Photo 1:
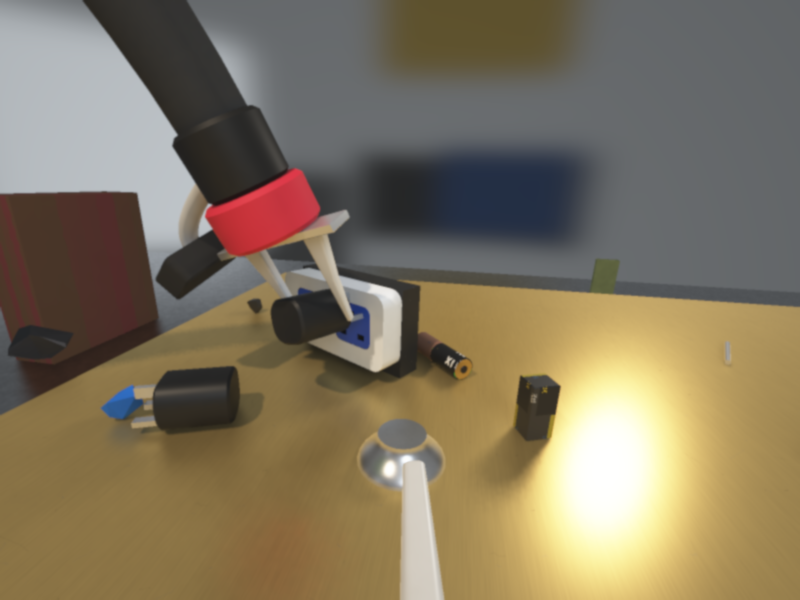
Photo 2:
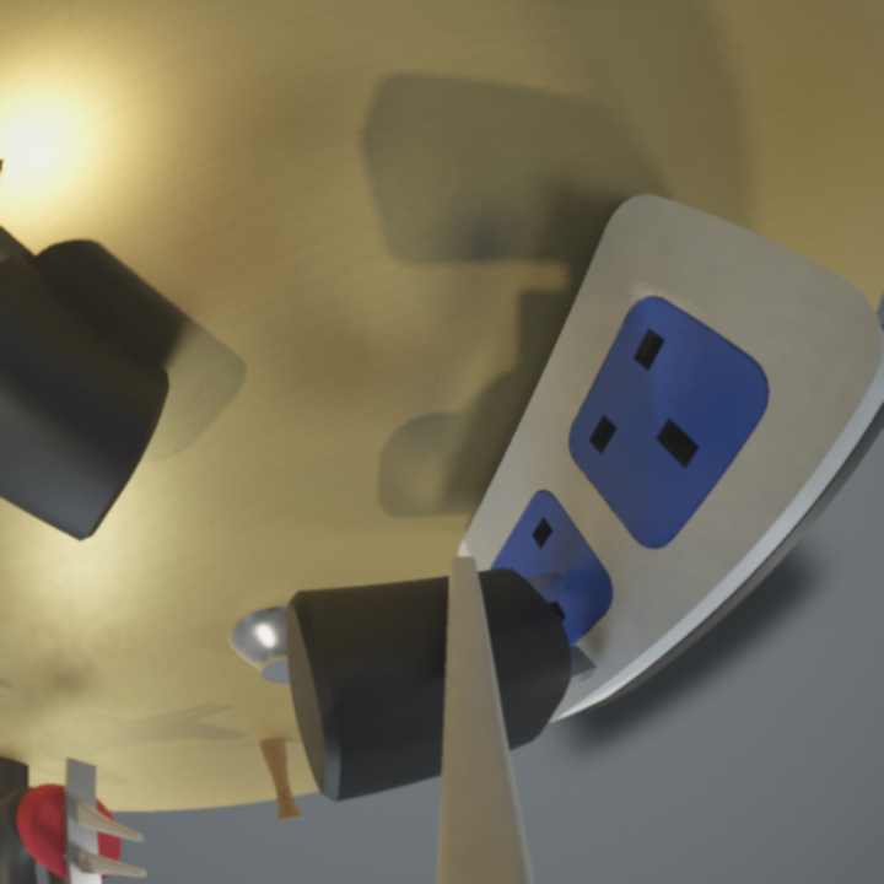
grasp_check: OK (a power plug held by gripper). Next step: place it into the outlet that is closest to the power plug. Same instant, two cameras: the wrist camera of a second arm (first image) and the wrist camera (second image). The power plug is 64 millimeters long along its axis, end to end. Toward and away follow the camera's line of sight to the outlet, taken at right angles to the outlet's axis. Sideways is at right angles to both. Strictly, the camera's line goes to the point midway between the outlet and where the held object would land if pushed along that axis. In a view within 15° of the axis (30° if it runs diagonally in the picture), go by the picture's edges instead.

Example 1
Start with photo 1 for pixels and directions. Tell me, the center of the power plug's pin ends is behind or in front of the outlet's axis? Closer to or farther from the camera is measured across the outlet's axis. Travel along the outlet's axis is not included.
In front
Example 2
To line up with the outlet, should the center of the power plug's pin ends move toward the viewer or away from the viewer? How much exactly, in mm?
7.6 mm away
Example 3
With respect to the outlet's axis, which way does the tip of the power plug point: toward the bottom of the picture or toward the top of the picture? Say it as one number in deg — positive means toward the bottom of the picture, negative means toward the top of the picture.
1
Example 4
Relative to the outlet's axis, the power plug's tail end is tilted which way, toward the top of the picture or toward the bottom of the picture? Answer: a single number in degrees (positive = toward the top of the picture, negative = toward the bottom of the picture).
1
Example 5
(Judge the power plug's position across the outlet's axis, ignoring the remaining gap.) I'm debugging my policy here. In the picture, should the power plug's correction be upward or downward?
Downward
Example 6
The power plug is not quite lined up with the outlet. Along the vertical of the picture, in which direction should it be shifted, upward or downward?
Downward
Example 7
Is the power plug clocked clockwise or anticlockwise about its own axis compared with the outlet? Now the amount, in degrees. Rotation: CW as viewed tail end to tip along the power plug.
16° anticlockwise
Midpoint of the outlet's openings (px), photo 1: [351, 324]
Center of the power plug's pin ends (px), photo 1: [350, 305]
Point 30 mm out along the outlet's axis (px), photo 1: [325, 333]
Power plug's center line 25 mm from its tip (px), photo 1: [327, 311]
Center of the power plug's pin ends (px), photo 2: [566, 641]
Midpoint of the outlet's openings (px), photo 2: [540, 585]
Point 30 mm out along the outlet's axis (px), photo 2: [440, 603]
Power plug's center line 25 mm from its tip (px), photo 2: [483, 667]
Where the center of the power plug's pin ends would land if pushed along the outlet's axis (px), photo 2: [571, 639]
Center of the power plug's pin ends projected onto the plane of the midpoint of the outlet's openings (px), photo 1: [351, 304]
